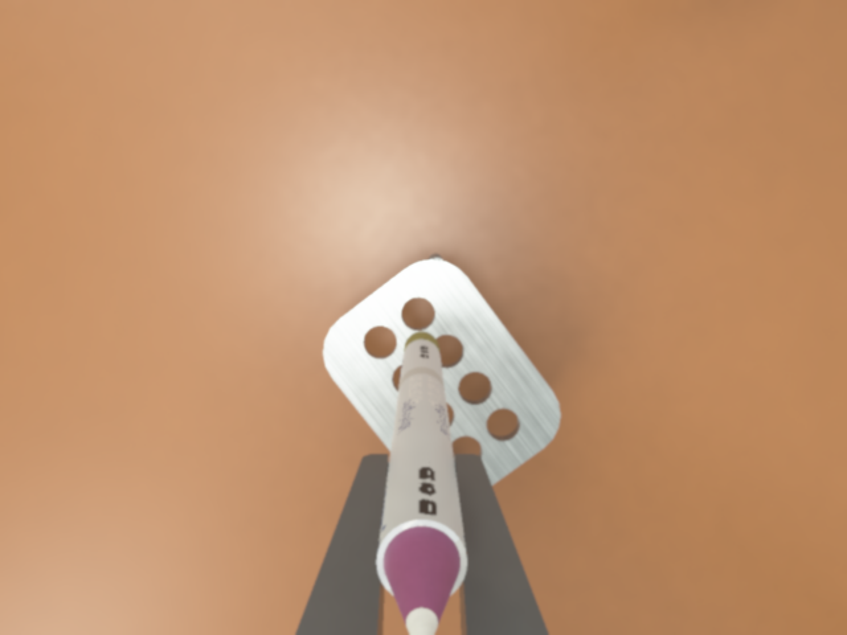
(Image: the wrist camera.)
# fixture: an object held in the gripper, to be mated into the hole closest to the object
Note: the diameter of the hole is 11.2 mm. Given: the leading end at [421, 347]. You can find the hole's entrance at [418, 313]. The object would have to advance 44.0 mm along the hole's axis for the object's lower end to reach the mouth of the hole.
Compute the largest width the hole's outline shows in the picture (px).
35 px
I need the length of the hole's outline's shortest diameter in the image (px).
34 px
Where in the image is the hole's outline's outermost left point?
[400, 313]
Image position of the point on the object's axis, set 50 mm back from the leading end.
[421, 392]
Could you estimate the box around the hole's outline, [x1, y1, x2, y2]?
[400, 296, 435, 330]
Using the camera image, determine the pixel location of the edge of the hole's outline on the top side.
[418, 296]
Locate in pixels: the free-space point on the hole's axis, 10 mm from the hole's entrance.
[417, 318]
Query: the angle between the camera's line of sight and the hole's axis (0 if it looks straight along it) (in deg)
7.6 degrees
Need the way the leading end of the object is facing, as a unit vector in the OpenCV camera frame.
[0.00, -0.14, 0.99]
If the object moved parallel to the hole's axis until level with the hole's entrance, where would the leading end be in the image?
[421, 323]
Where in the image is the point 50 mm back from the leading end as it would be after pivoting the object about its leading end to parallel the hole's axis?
[421, 392]
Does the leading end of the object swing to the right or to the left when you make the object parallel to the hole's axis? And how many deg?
0.0 degrees
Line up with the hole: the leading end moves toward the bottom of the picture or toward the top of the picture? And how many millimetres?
up, 3.3 mm
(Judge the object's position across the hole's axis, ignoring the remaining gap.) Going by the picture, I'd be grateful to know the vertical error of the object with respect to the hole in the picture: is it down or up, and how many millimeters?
Down, 3.3 mm
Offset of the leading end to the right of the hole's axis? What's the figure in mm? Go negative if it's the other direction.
1.1
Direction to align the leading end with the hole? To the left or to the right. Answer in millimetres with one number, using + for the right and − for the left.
-1.1
